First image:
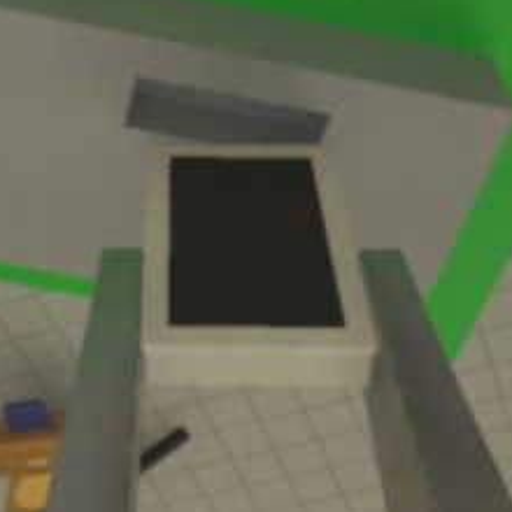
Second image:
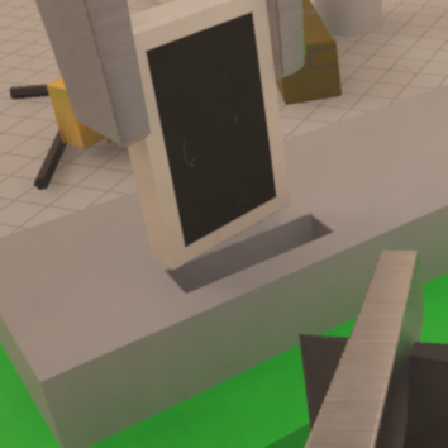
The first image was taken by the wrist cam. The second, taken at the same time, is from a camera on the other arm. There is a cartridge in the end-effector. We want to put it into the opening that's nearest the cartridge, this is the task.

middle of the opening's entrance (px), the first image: [226, 121]
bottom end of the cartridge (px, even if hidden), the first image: [238, 160]
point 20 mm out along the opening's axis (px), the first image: [229, 182]
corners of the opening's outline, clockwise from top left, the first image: [136, 77], [330, 116], [313, 164], [124, 127]
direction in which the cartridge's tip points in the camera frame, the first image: [0.03, -0.53, 0.85]
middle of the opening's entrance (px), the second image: [251, 250]
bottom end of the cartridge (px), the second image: [225, 232]
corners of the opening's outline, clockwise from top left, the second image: [165, 270], [309, 212], [333, 231], [186, 292]
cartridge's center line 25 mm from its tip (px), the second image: [209, 142]
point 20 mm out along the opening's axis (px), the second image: [239, 178]
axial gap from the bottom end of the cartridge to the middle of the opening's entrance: 3.9 mm
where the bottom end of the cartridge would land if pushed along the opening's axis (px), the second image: [227, 245]
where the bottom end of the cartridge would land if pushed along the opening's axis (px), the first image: [237, 149]
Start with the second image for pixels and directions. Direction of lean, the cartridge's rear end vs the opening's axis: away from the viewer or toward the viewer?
toward
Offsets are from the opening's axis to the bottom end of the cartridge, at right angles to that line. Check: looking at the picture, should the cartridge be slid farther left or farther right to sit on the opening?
Farther right
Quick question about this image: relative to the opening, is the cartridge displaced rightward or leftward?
It's displaced leftward.
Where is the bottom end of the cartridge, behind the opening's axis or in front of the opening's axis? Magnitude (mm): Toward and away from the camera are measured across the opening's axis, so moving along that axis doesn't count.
4.1 mm behind
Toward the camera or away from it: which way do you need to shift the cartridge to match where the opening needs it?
Toward
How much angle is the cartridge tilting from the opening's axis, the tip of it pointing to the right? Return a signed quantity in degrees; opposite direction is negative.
-1
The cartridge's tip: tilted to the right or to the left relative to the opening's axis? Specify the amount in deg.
1 degree left
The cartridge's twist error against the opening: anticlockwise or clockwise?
The twist error is anticlockwise.
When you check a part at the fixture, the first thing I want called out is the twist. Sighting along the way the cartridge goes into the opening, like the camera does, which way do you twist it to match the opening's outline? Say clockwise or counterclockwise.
clockwise
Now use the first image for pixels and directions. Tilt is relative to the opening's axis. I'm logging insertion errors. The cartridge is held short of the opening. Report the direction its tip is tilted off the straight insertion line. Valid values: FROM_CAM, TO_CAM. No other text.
FROM_CAM
